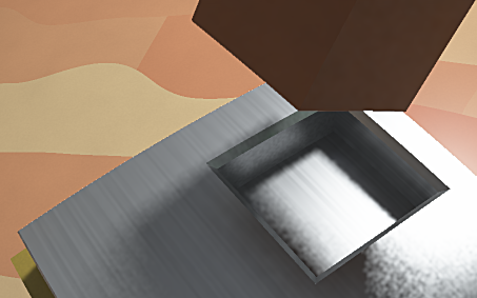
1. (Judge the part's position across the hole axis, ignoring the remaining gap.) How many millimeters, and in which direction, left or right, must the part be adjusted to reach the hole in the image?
7.4 mm, right
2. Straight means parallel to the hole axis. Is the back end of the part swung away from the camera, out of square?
Yes
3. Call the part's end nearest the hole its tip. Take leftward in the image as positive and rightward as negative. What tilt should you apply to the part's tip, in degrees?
-23°
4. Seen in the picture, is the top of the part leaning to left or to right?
right
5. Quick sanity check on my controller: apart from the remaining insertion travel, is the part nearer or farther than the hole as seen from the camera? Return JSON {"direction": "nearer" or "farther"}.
{"direction": "farther"}
